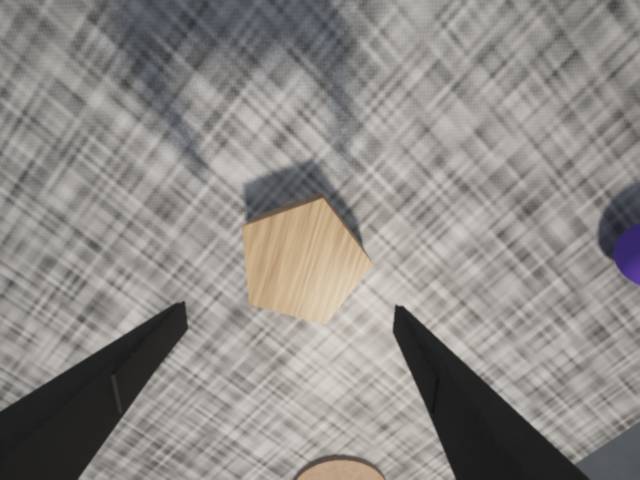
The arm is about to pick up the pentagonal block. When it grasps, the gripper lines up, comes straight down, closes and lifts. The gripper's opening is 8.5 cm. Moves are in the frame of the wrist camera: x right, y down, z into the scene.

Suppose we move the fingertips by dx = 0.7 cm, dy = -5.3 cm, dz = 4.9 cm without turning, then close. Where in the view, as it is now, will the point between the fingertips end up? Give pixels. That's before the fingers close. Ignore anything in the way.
(311, 203)

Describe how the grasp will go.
It slips out of the fingers as they lift.

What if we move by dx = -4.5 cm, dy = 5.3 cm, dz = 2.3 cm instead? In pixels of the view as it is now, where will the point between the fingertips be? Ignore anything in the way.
(204, 409)

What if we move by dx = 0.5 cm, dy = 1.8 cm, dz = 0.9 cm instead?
(304, 351)

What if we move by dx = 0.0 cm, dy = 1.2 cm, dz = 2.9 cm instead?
(296, 324)

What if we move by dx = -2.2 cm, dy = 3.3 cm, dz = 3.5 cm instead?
(256, 361)
